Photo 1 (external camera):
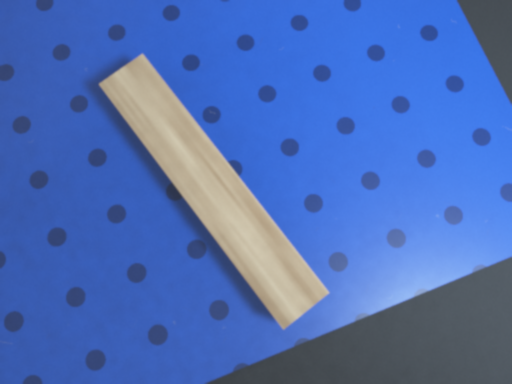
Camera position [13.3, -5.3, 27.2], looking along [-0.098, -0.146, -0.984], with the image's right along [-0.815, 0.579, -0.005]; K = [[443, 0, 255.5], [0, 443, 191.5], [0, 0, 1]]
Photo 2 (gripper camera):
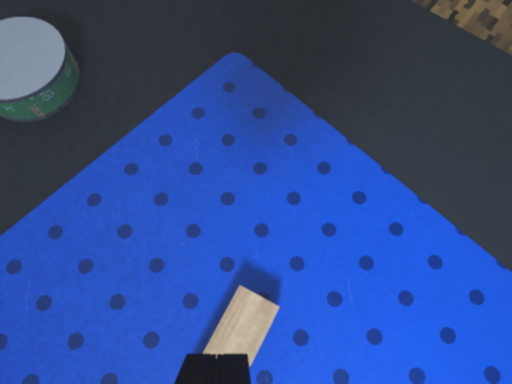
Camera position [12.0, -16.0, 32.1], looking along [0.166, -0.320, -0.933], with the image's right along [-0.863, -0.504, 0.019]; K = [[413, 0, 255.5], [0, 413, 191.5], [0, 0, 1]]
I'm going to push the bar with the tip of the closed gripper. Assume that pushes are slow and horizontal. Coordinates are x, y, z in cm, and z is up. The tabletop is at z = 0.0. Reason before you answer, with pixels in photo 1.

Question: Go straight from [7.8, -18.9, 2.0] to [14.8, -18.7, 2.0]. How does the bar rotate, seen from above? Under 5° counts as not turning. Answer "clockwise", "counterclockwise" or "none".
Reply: Center of mass: [211, 188]
Path: [202, 34] to [108, 100]
Looking along the push, its line passes 8.0 cm right of the center of mass.
Pushing on the right turns it counterclockwise.
Answer: counterclockwise
